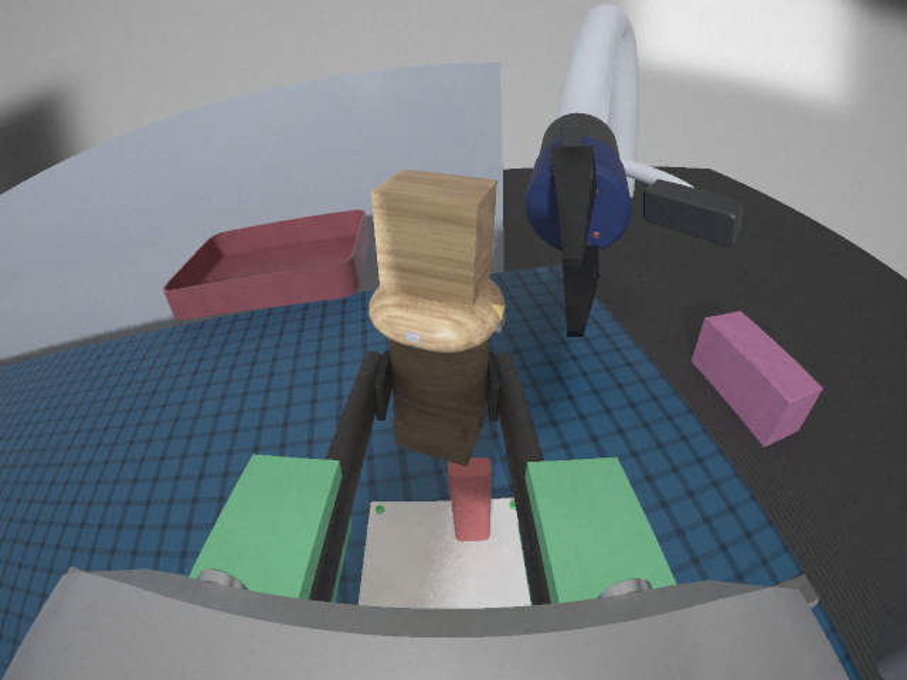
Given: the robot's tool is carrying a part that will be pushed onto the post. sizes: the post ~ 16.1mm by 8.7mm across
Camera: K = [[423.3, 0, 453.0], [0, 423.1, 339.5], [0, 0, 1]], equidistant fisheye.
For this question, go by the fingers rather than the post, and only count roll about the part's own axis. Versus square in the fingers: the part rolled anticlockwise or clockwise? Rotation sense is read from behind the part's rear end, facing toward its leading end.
clockwise
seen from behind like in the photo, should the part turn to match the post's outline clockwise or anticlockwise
anticlockwise
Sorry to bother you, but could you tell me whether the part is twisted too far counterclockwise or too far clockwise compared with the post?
Clockwise
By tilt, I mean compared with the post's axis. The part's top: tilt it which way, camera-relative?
Away from the camera.
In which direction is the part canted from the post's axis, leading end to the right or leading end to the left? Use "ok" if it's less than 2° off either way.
left
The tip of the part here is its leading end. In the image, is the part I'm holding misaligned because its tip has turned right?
No
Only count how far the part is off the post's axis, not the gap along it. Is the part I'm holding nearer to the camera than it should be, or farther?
It's nearer than it should be.
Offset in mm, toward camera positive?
9.1 mm
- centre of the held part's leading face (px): (439, 436)
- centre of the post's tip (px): (469, 467)
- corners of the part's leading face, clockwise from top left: (414, 408), (482, 427), (467, 467), (394, 445)
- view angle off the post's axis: 36.7°
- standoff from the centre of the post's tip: 0.0292 m
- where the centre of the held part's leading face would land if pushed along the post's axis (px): (445, 489)
